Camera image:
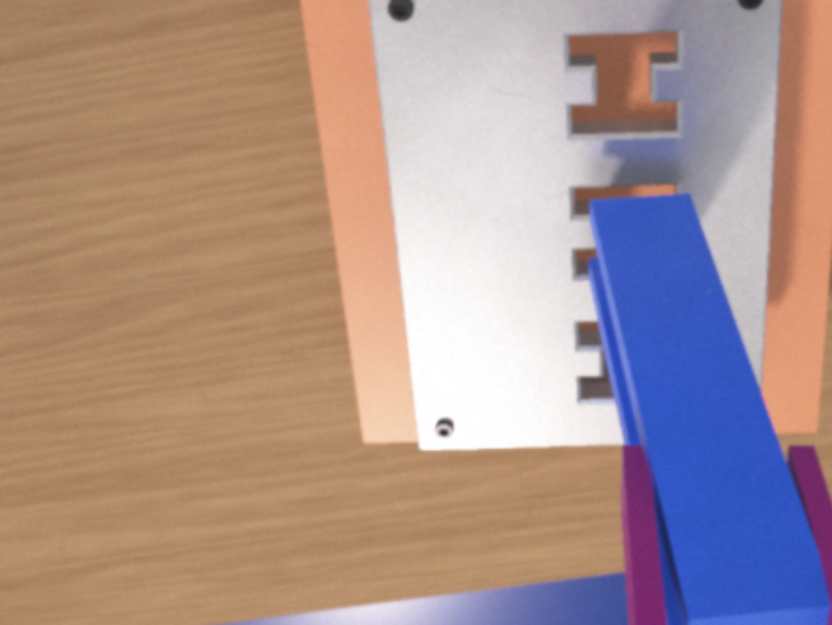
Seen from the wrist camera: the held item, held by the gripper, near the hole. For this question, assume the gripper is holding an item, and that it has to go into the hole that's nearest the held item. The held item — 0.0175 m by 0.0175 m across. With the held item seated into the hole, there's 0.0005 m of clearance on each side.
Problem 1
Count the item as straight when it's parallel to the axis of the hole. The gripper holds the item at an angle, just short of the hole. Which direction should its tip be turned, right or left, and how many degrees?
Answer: Right, 6.0 degrees
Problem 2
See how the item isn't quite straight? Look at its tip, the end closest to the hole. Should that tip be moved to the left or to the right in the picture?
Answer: Right
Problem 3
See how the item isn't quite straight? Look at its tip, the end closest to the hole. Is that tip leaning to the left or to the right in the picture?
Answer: Left
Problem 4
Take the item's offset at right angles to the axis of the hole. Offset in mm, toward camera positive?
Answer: 3 mm
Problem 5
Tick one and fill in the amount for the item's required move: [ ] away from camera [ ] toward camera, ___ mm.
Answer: Away from camera, 3 mm
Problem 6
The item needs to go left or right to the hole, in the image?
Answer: Left
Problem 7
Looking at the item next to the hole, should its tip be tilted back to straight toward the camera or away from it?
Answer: Its tip should be tilted back away from the camera.
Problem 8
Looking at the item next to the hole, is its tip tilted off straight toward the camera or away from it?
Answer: Its tip is tilted off toward the camera.
